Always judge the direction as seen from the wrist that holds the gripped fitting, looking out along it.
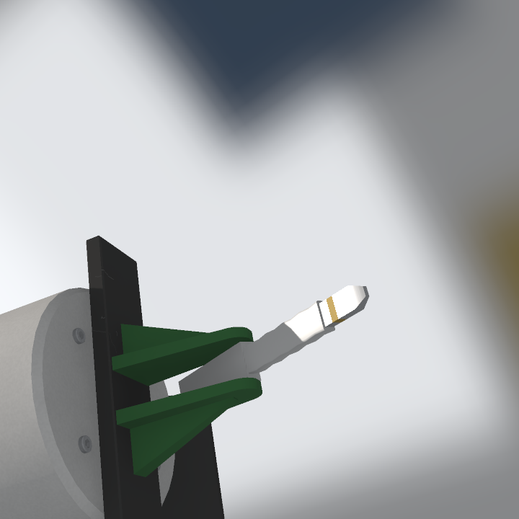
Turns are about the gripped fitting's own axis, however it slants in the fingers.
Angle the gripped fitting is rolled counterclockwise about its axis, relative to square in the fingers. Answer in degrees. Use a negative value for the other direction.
-6
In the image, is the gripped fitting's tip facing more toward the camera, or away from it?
toward
